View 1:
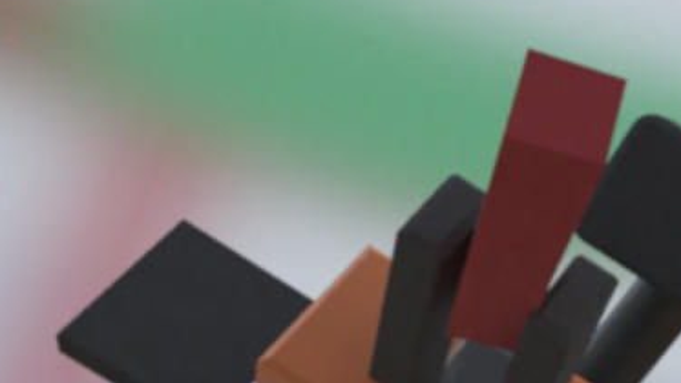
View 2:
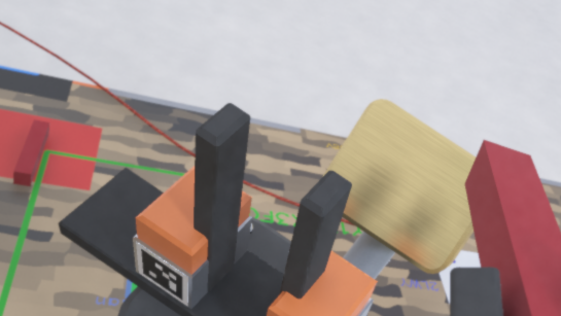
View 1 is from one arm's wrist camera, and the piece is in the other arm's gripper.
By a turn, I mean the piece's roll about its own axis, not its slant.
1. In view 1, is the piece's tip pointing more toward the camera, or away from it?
Toward

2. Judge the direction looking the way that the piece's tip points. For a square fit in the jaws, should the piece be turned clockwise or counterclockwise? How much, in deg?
Counterclockwise, 20.8 degrees
